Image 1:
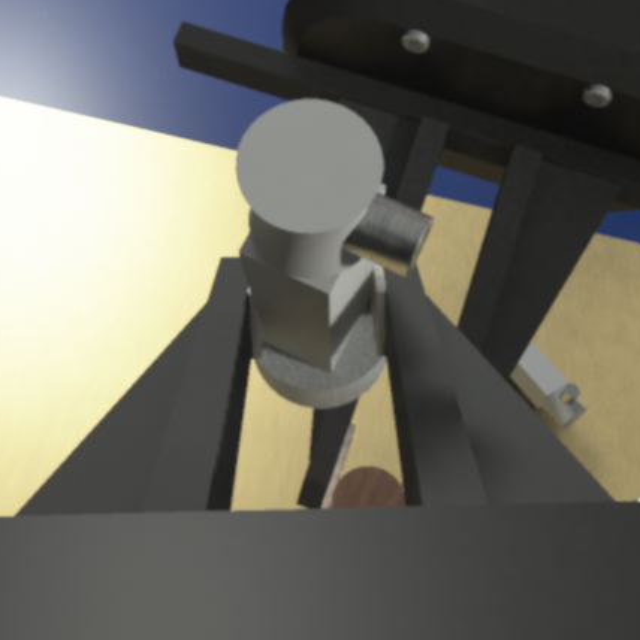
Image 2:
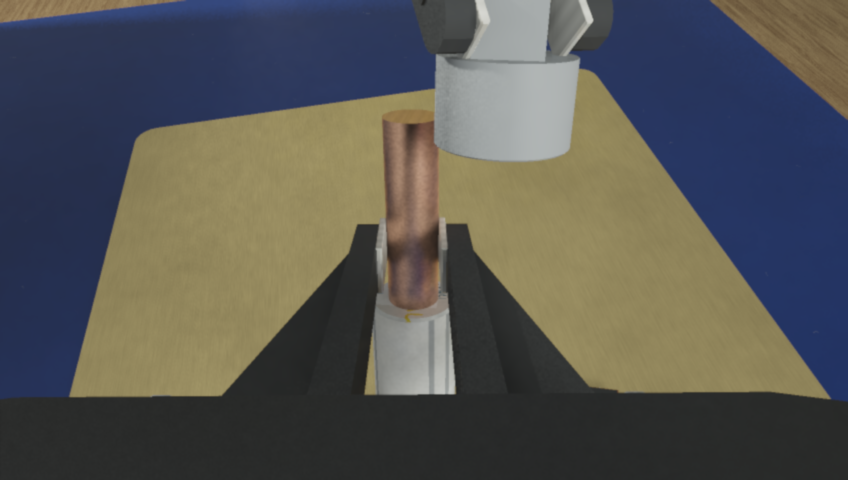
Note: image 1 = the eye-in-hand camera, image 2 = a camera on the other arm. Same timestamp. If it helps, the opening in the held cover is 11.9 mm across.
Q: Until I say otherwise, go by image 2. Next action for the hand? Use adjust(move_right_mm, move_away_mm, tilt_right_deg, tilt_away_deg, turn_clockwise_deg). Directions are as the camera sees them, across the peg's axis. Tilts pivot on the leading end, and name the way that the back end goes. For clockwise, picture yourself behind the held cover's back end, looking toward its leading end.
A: adjust(-15.8, 20.4, -1, -3, 0)
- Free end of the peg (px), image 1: (368, 503)
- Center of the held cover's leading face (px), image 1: (320, 340)
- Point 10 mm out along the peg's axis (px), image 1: (373, 494)
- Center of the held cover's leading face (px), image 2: (500, 144)
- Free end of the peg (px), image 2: (410, 116)
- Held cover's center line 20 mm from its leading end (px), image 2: (510, 10)
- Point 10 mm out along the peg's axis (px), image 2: (409, 62)
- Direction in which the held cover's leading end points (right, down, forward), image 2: [-0.02, 0.92, 0.39]
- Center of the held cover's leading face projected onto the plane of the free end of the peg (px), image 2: (500, 148)
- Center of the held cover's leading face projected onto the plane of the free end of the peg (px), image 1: (320, 342)
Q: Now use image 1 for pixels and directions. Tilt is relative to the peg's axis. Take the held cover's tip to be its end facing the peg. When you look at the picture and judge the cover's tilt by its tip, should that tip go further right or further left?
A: The tip should go further left.
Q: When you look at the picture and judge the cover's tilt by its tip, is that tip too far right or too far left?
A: The tip is too far right.
